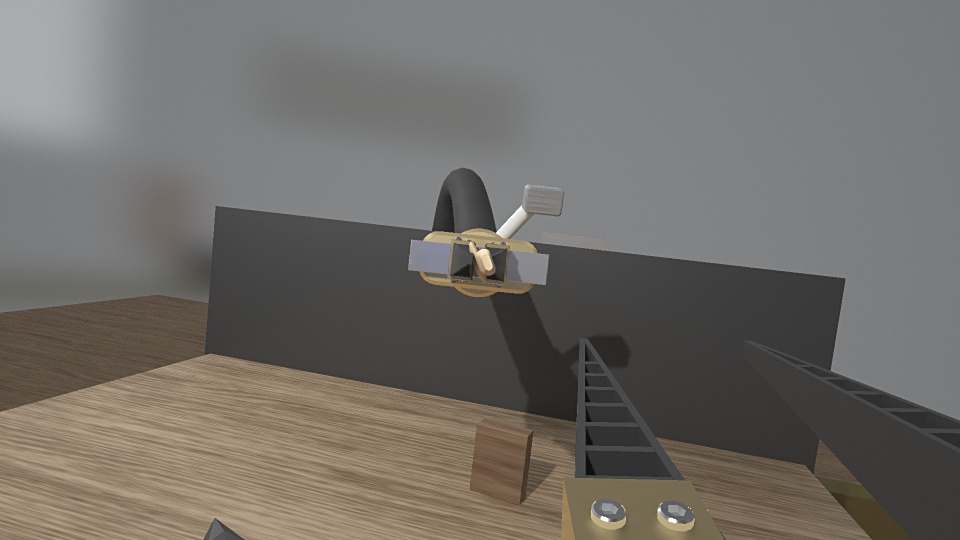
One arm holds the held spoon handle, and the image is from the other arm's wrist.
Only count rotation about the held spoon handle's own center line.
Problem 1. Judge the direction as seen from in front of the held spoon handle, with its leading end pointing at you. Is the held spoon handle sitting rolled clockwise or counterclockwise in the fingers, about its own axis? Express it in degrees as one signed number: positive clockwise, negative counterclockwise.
-26
